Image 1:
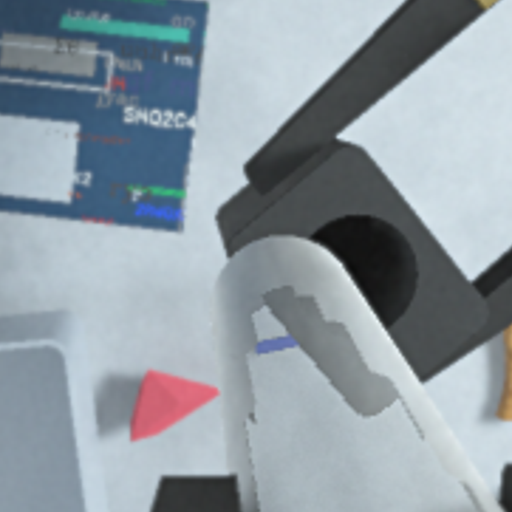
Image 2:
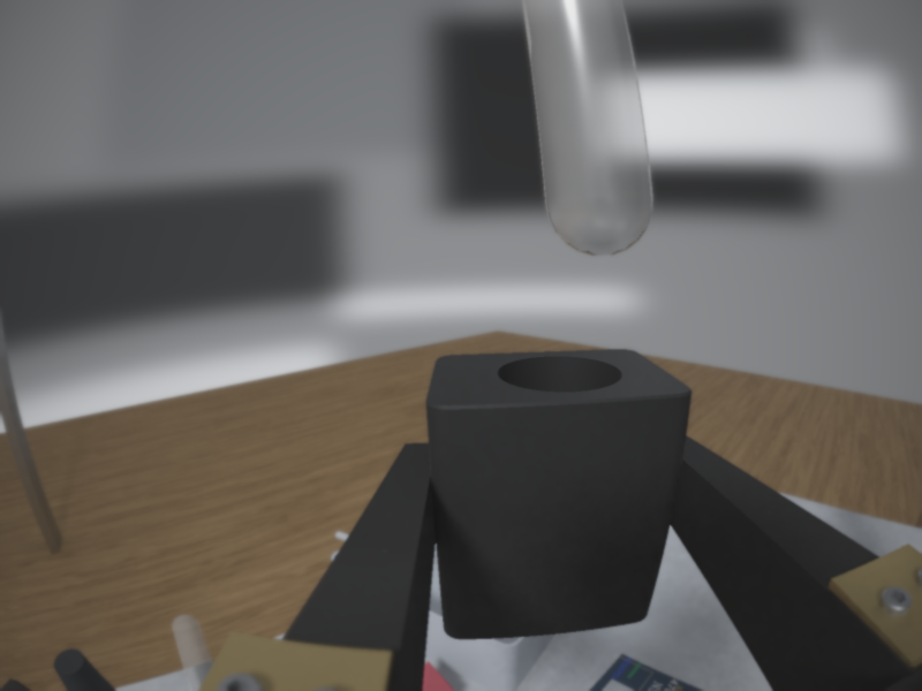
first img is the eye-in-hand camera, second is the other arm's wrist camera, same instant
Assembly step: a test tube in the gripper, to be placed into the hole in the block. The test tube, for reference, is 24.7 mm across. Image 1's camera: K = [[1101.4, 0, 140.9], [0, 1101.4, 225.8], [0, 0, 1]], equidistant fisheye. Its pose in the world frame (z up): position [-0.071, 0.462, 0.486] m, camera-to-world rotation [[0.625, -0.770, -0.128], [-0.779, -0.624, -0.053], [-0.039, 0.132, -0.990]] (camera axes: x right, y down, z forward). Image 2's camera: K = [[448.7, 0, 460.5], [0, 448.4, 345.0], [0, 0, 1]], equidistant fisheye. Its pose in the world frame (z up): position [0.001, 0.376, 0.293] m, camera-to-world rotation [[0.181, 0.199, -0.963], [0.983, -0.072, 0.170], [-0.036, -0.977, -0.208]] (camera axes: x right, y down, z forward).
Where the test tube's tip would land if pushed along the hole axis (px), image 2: [601, 353]
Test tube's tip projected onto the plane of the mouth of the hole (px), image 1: [266, 270]
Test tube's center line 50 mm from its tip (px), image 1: [308, 378]
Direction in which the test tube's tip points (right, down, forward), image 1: [0.03, -0.18, 0.98]
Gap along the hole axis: 0.023 m
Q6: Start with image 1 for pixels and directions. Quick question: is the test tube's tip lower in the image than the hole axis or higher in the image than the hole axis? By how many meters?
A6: Higher, 0.001 m
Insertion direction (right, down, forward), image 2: [0.04, 0.97, 0.22]
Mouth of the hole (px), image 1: [357, 276]
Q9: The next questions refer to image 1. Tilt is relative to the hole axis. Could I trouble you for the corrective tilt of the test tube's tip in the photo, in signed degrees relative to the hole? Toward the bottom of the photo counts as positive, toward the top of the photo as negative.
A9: +3.3°
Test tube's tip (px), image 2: [603, 255]
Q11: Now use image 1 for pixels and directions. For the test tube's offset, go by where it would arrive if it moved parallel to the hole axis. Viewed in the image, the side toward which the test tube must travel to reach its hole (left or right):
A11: Right
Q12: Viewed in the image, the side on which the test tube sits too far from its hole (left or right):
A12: Left
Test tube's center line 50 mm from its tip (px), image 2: [580, 51]
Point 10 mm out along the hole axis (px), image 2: [560, 322]
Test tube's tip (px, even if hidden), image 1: [276, 291]
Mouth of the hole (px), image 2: [559, 371]
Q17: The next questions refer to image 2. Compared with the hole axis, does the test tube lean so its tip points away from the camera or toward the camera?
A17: Toward
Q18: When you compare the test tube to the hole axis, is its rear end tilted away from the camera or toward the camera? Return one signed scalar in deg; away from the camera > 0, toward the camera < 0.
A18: 1.6
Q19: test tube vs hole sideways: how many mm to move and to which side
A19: 9 mm, left
